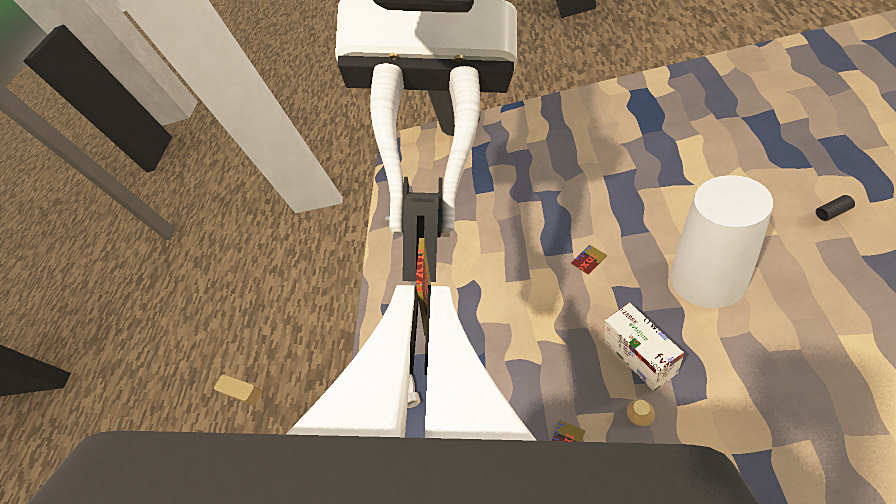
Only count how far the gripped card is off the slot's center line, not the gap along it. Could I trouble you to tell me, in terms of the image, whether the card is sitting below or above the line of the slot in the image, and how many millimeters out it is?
Below, 4 mm

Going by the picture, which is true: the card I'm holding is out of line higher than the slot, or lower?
lower

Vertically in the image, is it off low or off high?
Low

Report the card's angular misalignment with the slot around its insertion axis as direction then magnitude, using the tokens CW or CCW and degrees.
CCW 8

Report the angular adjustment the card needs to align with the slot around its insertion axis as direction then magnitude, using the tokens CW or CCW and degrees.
CW 8

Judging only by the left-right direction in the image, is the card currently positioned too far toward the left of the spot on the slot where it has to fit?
No

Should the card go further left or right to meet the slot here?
left

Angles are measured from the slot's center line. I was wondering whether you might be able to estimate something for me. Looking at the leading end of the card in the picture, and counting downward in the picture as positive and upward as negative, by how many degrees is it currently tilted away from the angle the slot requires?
-19°

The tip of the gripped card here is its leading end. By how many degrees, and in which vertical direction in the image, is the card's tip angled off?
19° up

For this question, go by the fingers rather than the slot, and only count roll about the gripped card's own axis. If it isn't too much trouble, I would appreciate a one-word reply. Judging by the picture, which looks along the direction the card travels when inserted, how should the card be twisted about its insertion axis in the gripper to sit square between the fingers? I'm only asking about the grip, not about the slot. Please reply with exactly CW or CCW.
CW

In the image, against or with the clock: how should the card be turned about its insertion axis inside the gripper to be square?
with the clock
